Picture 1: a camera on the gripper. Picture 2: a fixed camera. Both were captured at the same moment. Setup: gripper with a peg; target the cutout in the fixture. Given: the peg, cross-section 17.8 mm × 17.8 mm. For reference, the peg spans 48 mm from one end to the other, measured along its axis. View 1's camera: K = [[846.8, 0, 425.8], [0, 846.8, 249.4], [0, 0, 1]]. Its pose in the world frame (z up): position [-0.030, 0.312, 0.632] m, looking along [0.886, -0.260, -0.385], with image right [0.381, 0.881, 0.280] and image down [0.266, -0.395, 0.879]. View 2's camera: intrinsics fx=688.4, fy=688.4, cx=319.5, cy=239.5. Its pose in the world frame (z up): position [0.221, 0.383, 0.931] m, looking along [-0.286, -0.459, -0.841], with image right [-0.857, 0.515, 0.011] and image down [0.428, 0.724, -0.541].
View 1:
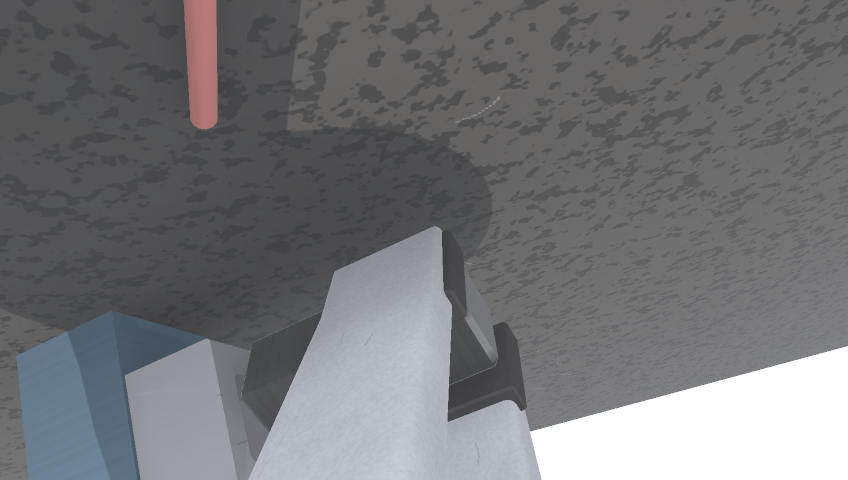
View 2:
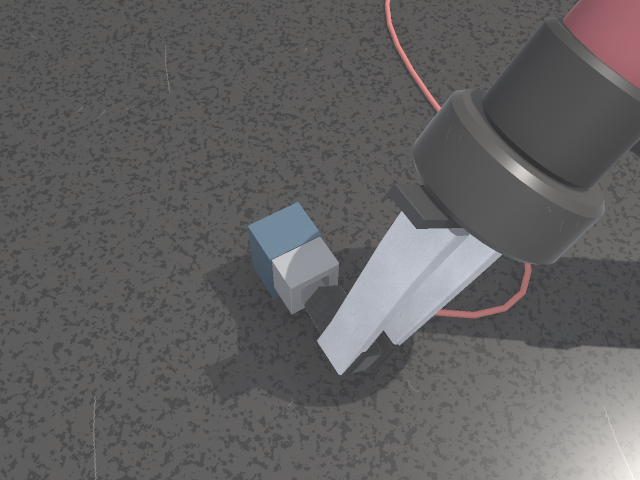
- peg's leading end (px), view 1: [266, 398]
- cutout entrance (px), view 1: [267, 420]
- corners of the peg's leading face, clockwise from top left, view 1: [250, 349], [290, 397], [283, 448], [240, 399]
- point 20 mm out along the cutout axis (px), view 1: [350, 386]
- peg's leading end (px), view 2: [321, 293]
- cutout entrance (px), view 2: [315, 289]
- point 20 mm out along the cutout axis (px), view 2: [333, 317]
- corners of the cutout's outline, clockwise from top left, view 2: [300, 289], [329, 274], [328, 290], [301, 304]
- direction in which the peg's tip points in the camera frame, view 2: [-0.48, -0.76, 0.45]
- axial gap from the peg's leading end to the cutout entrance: 2.5 mm
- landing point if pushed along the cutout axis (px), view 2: [319, 290]
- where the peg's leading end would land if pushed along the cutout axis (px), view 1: [257, 402]
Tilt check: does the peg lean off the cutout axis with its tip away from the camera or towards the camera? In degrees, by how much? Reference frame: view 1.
towards, 3°
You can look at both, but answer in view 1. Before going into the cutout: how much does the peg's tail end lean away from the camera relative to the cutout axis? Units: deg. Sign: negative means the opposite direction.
+3
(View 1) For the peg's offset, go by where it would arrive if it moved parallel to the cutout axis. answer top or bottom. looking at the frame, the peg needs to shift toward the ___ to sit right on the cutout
bottom
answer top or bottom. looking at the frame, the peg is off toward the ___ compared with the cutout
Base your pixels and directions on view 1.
top
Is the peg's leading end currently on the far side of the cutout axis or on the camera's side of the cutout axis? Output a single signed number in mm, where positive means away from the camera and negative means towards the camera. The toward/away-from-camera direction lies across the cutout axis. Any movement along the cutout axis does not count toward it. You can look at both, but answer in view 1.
-1.5
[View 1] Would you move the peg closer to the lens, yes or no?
No
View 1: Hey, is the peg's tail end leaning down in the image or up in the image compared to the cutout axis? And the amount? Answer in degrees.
up, 1°
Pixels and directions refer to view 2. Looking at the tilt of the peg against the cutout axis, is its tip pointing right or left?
right
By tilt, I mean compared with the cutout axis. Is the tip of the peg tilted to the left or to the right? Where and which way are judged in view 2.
The tip is tilted to the right.
